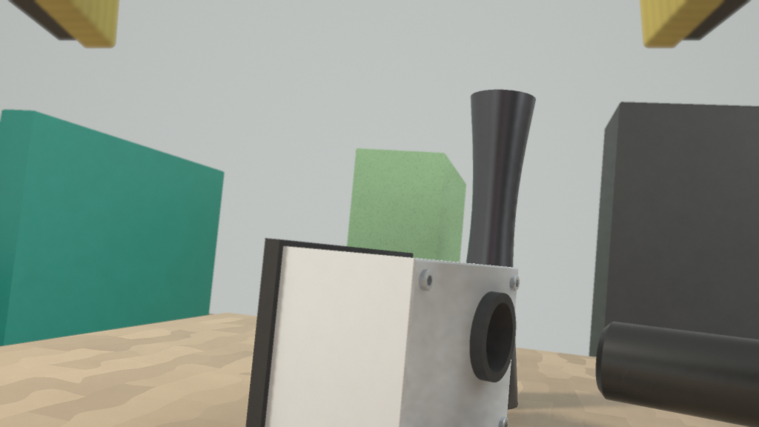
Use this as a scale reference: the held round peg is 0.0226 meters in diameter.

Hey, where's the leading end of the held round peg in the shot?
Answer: (603, 359)

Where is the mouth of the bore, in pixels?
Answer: (500, 337)

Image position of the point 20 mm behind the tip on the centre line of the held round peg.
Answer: (677, 370)

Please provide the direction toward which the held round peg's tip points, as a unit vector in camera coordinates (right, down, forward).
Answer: [-0.84, -0.04, 0.55]

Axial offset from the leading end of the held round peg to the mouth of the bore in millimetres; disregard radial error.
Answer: 33 mm

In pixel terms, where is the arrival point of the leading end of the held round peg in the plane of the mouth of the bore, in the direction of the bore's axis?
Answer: (497, 341)

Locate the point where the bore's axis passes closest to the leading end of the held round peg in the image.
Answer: (605, 354)

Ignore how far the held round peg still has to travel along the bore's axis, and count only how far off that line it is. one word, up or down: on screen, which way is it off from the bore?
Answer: down

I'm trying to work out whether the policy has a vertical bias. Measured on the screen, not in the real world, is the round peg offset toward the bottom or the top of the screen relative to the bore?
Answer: Bottom

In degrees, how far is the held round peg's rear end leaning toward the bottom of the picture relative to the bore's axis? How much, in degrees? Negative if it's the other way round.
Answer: 0
